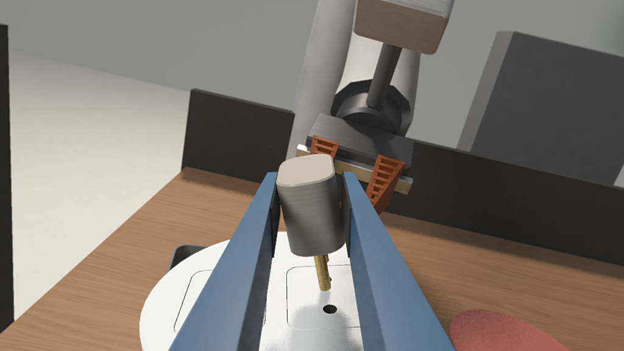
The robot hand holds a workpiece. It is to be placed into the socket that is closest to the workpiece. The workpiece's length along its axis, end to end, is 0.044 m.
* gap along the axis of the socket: 9.2 mm
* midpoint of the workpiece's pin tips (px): (324, 274)
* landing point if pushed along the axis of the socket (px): (324, 294)
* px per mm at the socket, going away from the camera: 1.6
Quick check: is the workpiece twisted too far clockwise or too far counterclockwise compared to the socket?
clockwise
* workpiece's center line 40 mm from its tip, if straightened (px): (325, 178)
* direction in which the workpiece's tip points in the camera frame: [0.17, 0.93, 0.32]
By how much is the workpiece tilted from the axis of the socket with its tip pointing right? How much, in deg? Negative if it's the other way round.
9.4
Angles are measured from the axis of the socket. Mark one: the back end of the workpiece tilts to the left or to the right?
left
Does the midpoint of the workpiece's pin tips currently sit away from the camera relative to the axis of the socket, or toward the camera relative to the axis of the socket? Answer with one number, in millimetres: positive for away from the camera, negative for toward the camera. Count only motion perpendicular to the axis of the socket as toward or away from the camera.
-0.6
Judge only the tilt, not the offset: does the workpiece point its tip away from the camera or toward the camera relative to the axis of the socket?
toward
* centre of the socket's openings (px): (327, 293)
